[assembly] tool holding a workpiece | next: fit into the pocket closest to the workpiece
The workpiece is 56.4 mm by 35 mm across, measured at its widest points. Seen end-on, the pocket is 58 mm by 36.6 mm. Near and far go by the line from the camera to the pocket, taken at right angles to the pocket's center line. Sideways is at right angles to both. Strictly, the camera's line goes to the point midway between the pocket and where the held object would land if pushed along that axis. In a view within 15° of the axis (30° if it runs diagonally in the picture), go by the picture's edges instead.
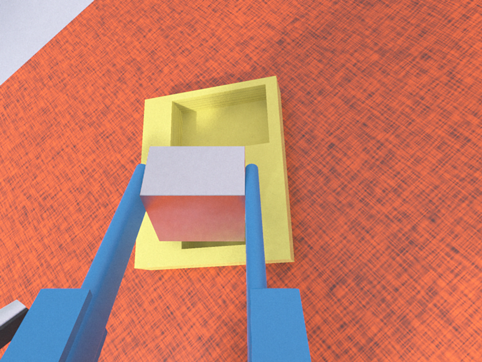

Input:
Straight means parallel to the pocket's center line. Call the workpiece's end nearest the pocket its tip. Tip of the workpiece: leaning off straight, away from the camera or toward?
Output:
Away

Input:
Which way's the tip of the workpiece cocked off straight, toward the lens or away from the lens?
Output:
Away

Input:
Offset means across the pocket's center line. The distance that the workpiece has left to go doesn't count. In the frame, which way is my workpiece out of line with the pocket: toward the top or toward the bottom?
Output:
bottom

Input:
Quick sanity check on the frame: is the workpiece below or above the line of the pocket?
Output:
Below

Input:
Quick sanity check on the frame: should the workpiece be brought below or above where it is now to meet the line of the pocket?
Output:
Above

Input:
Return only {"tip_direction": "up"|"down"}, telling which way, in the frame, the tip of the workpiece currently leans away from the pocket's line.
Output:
{"tip_direction": "down"}

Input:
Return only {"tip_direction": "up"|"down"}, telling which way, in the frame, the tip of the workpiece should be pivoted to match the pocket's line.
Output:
{"tip_direction": "up"}

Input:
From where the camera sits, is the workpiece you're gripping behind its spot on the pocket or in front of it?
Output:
Behind

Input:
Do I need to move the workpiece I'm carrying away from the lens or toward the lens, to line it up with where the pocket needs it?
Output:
I need to move it toward the lens.

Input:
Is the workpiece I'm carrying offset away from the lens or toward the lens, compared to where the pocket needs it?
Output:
It's offset away from the lens.
